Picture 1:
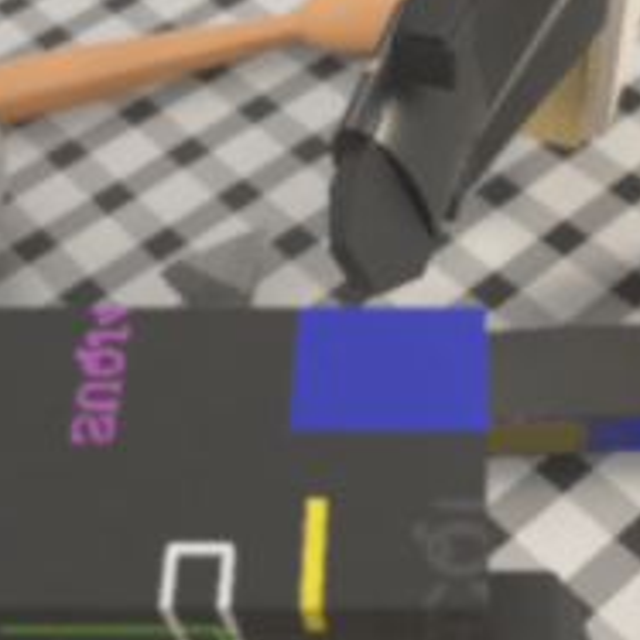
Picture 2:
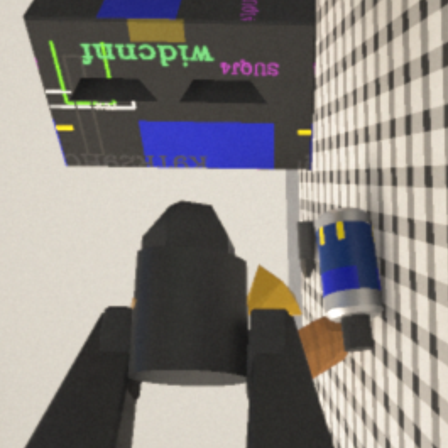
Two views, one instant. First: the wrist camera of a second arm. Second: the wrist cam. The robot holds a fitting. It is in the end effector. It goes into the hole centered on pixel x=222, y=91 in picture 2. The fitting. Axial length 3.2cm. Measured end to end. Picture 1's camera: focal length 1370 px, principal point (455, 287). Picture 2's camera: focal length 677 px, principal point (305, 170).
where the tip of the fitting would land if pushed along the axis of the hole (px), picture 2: (209, 125)
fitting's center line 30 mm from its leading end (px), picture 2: (190, 364)
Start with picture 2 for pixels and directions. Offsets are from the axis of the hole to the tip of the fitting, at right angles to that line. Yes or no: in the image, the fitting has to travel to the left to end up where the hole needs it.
No
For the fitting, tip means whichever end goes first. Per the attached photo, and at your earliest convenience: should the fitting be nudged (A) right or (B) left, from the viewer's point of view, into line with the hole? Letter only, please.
A
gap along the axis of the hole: 25 mm
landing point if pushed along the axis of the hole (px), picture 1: (340, 488)
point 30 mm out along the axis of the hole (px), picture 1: (274, 247)
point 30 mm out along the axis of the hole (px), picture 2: (206, 191)
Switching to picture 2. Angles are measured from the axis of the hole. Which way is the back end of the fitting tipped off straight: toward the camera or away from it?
The back end is tipped away from the camera.
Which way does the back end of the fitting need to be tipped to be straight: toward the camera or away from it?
The back end needs to be tipped toward the camera.
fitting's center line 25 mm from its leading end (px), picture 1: (421, 104)
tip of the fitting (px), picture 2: (194, 205)
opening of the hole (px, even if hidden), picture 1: (252, 503)
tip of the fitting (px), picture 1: (351, 269)
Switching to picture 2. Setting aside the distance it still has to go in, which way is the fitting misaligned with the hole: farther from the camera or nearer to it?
Farther
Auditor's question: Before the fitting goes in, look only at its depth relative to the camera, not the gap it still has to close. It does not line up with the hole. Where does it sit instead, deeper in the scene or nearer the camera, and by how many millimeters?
Deeper in the scene, 9 mm
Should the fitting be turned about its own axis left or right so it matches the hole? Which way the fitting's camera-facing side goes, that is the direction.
left
